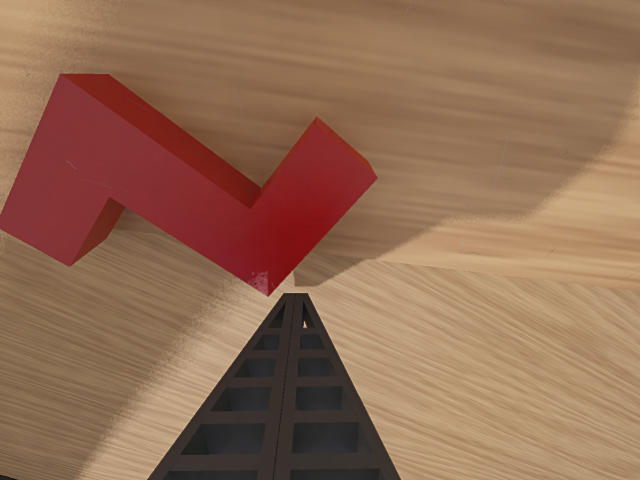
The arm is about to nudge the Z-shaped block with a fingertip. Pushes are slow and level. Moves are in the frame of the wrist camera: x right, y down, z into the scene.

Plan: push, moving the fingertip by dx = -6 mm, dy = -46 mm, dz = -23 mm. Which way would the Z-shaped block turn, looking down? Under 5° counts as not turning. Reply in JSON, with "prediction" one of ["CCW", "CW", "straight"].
{"prediction": "CCW"}
